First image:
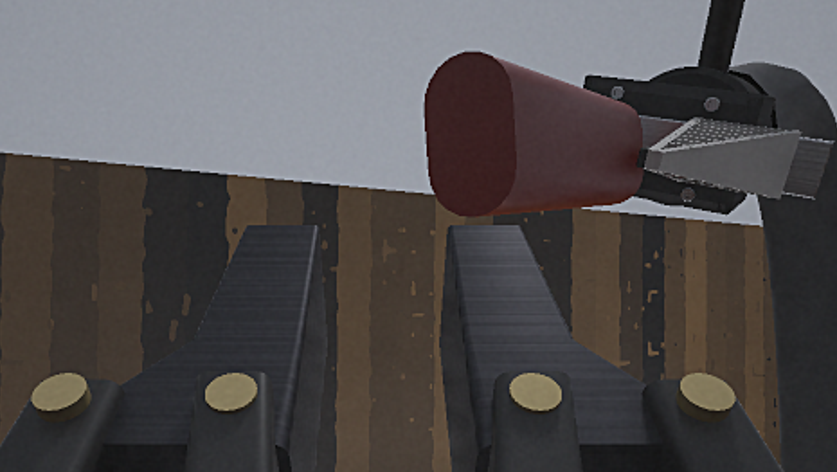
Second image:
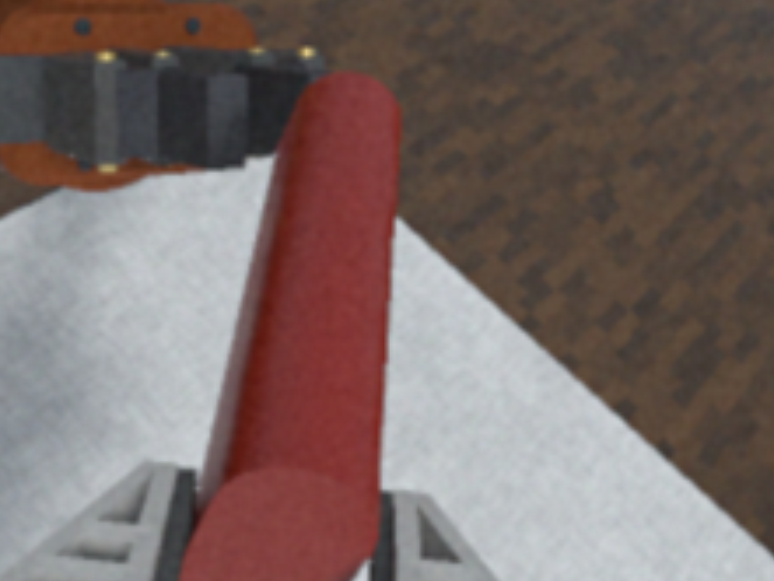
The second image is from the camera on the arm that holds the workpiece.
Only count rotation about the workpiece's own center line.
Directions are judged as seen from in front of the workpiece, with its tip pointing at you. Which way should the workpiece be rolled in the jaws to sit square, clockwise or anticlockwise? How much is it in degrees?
Clockwise, 16°
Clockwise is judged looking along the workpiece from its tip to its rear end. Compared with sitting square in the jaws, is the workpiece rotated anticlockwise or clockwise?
Anticlockwise
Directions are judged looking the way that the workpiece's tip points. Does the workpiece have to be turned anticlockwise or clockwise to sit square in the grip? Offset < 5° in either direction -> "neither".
Anticlockwise
